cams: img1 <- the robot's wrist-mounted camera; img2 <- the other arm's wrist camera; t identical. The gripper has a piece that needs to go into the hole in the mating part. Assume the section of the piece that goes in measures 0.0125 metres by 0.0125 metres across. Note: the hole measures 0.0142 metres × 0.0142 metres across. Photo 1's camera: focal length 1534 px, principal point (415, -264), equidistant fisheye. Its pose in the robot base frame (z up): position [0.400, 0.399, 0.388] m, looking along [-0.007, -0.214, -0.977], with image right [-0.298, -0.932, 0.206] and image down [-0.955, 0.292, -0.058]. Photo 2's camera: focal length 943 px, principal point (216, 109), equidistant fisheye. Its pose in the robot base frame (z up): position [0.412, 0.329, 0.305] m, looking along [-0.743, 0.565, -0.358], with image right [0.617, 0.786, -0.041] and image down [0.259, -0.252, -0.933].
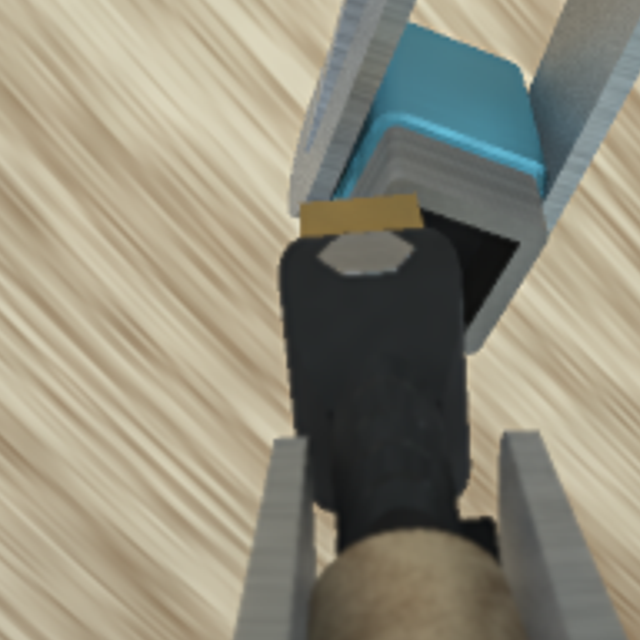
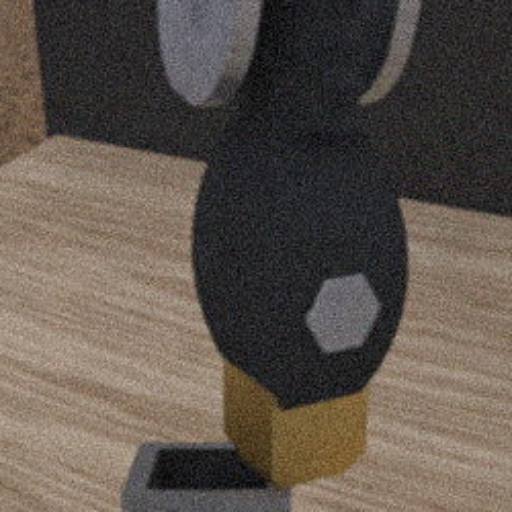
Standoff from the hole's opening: 0.9 mm
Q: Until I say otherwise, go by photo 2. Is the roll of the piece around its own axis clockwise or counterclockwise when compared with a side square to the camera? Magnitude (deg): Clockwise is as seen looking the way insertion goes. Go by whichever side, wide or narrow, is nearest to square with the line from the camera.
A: Counterclockwise, 29.8°
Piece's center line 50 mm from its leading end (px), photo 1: (396, 517)
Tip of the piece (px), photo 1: (359, 235)
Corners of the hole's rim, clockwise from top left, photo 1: (406, 202), (521, 242), (464, 334), (352, 296)
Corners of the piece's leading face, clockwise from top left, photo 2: (241, 457), (306, 441), (346, 471), (277, 490)
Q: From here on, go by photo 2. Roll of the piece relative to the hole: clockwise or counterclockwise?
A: Counterclockwise
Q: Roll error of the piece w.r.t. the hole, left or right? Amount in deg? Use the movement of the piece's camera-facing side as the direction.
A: Right, 28.1°
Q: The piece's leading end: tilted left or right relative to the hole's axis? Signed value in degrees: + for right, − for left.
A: -1.0
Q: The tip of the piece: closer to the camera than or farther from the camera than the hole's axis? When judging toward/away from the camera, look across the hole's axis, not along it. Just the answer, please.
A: Closer
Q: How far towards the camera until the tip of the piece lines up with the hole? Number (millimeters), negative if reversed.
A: -1.9
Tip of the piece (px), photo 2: (293, 465)
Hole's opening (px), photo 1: (436, 270)
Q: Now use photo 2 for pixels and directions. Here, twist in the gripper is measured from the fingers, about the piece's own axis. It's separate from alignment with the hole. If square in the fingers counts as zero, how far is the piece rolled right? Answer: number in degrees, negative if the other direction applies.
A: +2.4
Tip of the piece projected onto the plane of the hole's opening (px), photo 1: (359, 230)
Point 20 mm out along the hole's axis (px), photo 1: (450, 384)
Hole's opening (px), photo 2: (209, 468)
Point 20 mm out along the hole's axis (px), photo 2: (204, 311)
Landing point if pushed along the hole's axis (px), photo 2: (293, 471)
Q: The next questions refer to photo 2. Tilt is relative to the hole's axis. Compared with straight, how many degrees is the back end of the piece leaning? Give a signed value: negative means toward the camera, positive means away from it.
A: -7.1°
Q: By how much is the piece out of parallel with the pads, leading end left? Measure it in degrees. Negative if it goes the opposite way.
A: -2.8
